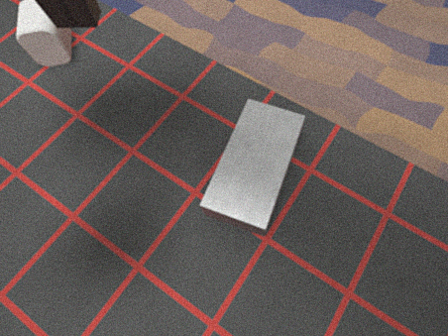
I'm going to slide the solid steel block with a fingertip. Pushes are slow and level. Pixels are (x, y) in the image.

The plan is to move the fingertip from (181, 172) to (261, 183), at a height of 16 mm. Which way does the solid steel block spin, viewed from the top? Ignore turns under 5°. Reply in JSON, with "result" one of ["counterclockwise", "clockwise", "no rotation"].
{"result": "counterclockwise"}
